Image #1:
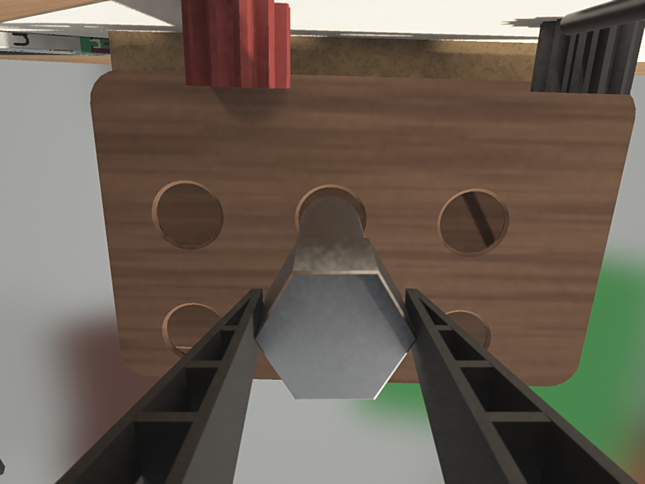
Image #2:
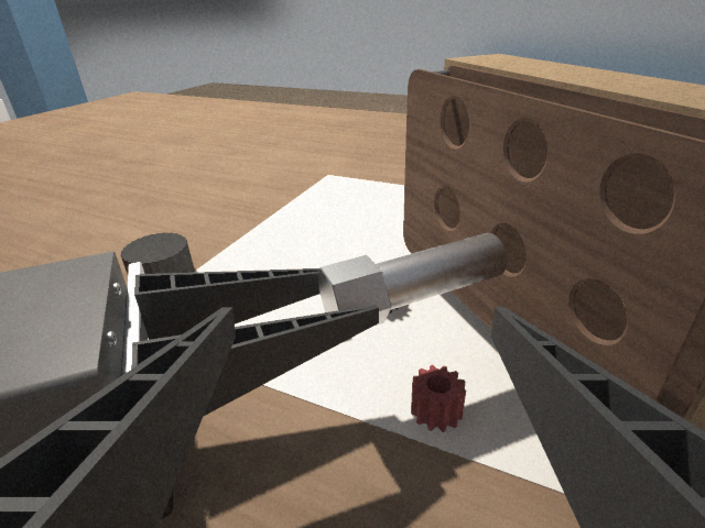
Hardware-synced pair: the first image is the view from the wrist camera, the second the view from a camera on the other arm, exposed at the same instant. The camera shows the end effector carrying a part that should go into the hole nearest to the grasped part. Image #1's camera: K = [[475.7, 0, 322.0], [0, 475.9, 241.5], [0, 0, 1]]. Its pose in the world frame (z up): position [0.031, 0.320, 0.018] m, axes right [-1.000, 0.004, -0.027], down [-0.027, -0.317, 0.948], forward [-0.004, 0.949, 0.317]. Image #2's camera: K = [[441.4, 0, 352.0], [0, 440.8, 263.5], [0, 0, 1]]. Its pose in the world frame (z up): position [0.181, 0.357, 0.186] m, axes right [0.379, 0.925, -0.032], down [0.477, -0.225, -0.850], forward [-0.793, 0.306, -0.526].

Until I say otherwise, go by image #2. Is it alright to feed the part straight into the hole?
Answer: Yes. It's lined up and straight, so slide it straight in.
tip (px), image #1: (330, 225)
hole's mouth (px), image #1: (330, 219)
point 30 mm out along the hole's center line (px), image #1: (331, 243)
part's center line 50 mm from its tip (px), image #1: (332, 271)
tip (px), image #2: (492, 254)
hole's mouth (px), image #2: (506, 250)
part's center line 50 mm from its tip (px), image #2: (405, 280)
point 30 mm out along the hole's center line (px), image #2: (457, 263)
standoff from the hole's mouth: 9.2 mm
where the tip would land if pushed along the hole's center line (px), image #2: (506, 250)
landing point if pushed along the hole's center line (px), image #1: (329, 219)
